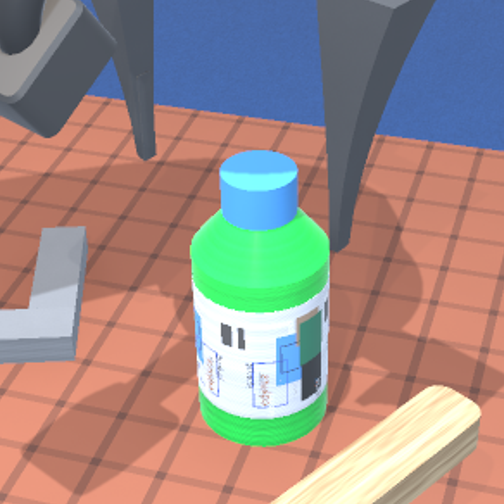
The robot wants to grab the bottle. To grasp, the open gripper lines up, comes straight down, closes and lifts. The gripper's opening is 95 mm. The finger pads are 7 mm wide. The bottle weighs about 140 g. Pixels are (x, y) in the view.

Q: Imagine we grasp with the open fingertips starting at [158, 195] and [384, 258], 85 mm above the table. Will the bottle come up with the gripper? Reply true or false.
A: true
